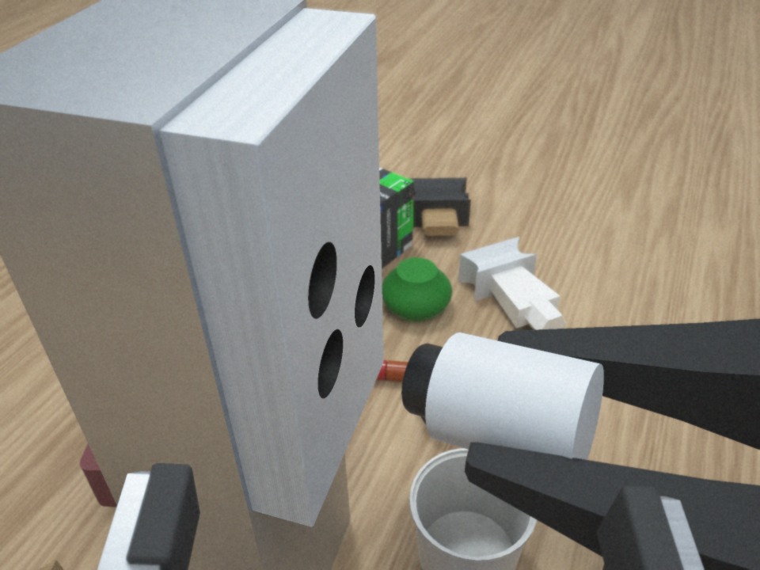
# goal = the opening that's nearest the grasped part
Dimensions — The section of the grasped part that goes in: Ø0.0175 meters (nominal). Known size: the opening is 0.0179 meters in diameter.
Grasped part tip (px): (417, 377)
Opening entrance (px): (330, 363)
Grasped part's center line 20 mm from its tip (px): (495, 398)
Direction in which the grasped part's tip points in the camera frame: [-0.87, -0.18, 0.46]
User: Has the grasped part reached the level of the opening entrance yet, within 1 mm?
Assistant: No
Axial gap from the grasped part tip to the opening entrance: 23 mm
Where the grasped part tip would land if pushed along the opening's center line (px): (330, 358)
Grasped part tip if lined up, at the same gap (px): (417, 382)
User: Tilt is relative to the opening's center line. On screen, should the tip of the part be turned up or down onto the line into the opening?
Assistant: down
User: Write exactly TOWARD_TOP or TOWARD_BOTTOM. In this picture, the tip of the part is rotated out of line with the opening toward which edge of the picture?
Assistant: TOWARD_TOP
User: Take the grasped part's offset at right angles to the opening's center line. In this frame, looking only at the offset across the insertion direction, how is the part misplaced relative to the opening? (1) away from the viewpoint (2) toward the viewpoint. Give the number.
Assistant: 2
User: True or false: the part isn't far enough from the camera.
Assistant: True
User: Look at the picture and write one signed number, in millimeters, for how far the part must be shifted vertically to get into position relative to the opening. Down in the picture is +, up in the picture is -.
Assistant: +1 mm
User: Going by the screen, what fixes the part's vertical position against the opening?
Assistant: Bring it lower
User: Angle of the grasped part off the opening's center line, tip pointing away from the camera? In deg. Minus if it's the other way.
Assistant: 13
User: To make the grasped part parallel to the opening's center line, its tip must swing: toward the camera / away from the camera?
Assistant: Toward
